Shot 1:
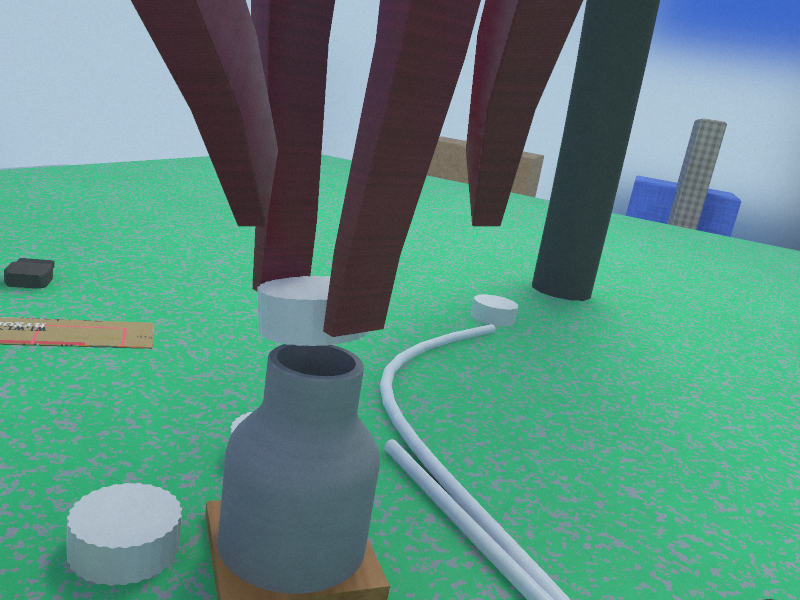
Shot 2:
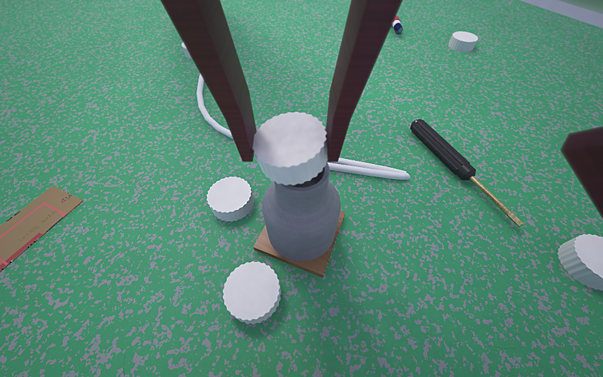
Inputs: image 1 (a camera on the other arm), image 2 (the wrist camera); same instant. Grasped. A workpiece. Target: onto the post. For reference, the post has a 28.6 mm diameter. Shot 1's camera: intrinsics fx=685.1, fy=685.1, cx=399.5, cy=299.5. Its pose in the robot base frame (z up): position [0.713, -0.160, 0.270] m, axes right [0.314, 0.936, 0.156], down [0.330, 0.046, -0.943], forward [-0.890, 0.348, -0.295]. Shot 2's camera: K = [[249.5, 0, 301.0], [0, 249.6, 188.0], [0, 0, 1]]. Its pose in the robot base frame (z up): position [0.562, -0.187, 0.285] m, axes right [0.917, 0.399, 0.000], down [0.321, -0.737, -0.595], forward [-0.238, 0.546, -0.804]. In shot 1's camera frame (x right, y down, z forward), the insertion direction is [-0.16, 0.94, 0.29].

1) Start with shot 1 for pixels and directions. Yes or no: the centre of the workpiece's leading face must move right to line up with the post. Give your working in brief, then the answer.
Lower end at [314, 329], post at [316, 359]
Gap along the axis ≈ 8.0 mm
Pushed straight on, it lands at [311, 354]
Its miss has a component of 5.7 px left
Scale that way ≈ 3.36 px/mm
Offset = 5.7 / 3.36 = 1.7 mm
Final answer: Yes
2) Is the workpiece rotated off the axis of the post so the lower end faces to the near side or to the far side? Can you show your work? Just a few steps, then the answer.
If it were straight, the workpiece would be seen about 69° from end-on
It's seen about 74° from end-on
Its tail end leans 74 - 69 = 5° to the far side, so its lower end points to the near side
Final answer: Near side
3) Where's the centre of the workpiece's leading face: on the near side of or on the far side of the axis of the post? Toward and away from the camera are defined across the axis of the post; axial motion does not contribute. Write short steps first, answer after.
Shot 1: lower end at [314, 329], post at [316, 359]
Shot 2: lower end at [293, 156], post at [301, 168]
Let g be the gap along the axis, d the offset away from shot 1's camera, and s the offset to the right in shot 1
s ≈ -1.7 mm
In shot 1 it looks 8.7 mm out along the axis: 0.92 g + 0.39 d = 8.7
In shot 2 it looks -3.7 mm across the axis (right is positive): -0.79 d + 0.62 s = -3.7
Solving: g = 8.0 mm, d = 3.3 mm
Final answer: Far side
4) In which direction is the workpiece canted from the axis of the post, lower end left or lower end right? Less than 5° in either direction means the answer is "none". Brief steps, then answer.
Lower end at [314, 329]
10 mm back along its center line: [314, 296]
If it were straight, that would be at [318, 297]
The difference has a component of 4.5 px left
At about 3.42 px/mm, that's 4.5 / 3.42 = 1.3 mm
Its tail end leans asin(1.3 / 10) = 7° that way, so its lower end points right
Final answer: Right
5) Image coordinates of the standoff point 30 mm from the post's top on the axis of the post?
[329, 262]
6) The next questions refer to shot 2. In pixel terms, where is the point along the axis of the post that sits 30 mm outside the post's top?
[301, 120]
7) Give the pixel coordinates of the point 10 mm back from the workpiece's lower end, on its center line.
[289, 142]
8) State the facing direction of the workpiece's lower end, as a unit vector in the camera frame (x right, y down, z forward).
[0.14, 0.54, 0.83]
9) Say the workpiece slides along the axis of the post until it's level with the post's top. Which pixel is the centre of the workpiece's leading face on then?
[294, 167]
